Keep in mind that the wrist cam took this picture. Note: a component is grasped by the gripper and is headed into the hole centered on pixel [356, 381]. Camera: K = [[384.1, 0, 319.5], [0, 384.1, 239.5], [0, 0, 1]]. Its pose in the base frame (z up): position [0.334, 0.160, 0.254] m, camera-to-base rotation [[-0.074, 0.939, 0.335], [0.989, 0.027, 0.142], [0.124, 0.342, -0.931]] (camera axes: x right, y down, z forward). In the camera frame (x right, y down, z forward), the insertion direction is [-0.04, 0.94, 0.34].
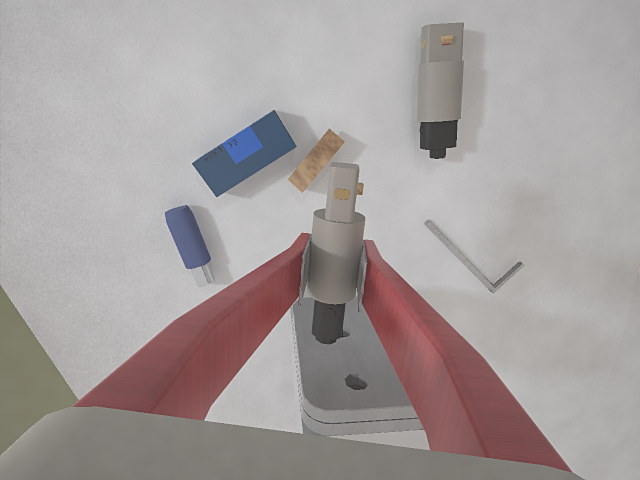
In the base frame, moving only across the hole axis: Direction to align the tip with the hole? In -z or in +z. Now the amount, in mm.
14.1 mm +z
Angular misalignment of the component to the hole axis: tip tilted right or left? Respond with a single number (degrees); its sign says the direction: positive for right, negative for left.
-2
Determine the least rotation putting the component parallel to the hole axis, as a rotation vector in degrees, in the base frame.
[0, 3, 3]
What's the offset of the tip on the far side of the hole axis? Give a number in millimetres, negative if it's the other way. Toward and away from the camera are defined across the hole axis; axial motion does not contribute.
11.1
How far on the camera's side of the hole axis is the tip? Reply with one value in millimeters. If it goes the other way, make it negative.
-11.1
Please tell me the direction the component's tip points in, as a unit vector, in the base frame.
[1.00, -0.03, 0.05]
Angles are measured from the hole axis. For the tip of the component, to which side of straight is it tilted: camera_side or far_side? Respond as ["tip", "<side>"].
["tip", "camera_side"]
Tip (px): (326, 338)
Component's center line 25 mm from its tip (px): (331, 287)
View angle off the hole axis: 50°
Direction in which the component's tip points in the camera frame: [-0.09, 0.96, 0.28]
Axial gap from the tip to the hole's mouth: 12.4 mm
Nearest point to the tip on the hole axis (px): (359, 357)
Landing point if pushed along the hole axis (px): (324, 361)
